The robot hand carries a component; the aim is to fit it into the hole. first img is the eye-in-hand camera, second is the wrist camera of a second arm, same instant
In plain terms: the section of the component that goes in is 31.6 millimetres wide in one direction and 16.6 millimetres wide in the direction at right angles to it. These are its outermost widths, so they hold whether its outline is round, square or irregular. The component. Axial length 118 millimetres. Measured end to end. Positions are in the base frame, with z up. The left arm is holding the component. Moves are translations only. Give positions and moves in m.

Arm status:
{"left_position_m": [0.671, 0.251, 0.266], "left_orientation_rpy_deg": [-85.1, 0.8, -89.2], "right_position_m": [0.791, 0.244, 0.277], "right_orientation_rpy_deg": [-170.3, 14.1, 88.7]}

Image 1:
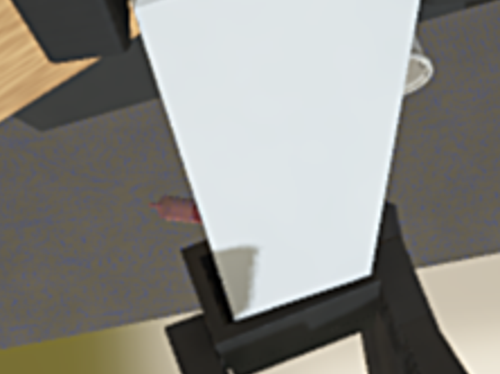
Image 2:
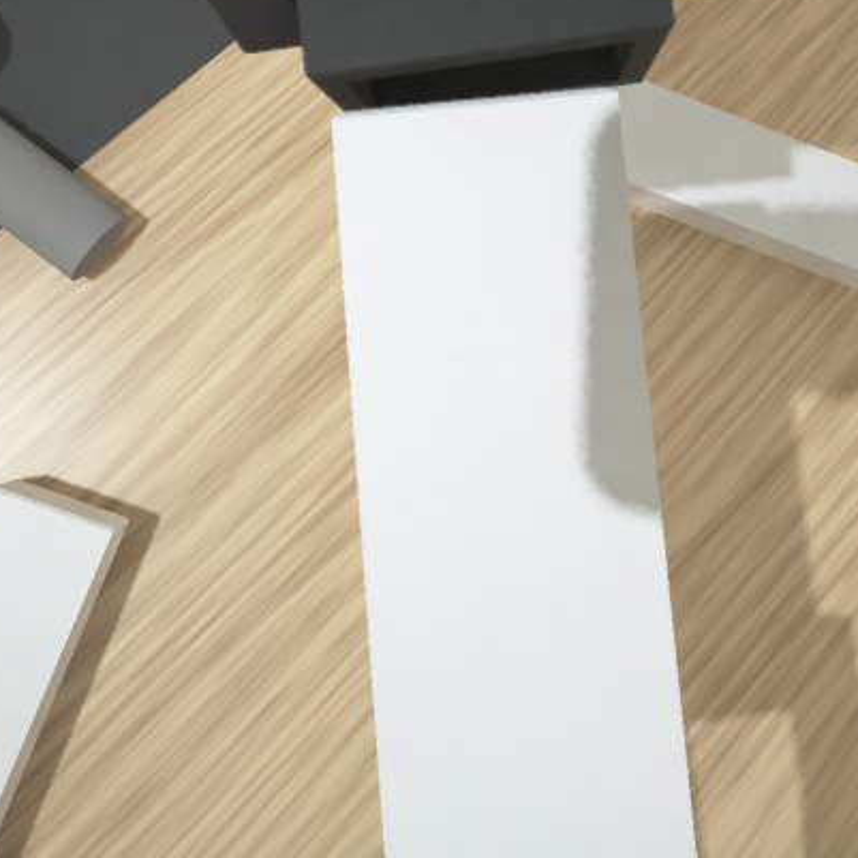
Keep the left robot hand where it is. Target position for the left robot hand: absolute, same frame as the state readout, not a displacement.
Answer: [0.671, 0.251, 0.266]
